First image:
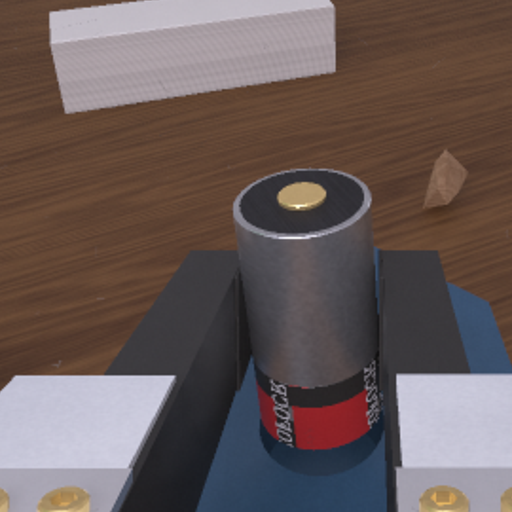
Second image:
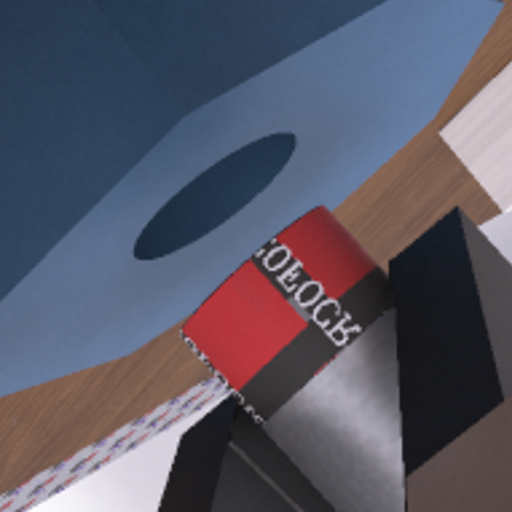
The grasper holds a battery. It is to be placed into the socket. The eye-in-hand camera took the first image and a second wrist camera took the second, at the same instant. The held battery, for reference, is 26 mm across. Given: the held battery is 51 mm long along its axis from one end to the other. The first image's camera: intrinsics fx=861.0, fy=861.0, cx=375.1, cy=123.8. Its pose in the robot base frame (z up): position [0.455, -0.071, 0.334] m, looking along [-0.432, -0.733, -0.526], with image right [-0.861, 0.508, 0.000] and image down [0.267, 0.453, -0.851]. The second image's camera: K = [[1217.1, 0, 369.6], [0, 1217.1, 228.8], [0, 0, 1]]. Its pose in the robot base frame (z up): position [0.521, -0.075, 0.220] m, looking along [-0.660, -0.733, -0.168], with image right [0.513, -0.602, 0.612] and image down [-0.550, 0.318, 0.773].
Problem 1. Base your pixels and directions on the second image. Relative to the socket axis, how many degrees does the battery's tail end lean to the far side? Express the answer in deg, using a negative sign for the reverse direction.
5.7
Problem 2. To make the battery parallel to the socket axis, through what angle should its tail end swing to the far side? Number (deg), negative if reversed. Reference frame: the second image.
-5.7
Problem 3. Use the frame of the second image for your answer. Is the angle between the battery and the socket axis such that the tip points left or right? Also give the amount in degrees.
left, 4.6 degrees
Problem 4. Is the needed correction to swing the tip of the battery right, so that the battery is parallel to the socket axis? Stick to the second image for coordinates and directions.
yes
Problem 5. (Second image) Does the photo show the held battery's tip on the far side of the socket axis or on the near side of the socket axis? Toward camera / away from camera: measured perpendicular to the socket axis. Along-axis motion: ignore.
near side
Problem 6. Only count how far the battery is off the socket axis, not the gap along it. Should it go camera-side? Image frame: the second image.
No.
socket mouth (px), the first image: [321, 421]
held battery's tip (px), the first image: [321, 404]
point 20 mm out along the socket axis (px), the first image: [318, 358]
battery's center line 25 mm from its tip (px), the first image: [312, 308]
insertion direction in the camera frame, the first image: [0.00, 0.85, 0.53]
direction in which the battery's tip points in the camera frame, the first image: [0.05, 0.91, 0.42]
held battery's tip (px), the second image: [251, 268]
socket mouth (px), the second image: [216, 197]
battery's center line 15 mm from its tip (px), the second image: [326, 351]
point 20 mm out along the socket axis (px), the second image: [302, 309]
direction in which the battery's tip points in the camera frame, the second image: [-0.67, -0.74, 0.06]
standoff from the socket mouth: 12.1 mm
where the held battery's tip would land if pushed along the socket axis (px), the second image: [198, 199]
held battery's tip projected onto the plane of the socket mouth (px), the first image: [323, 441]
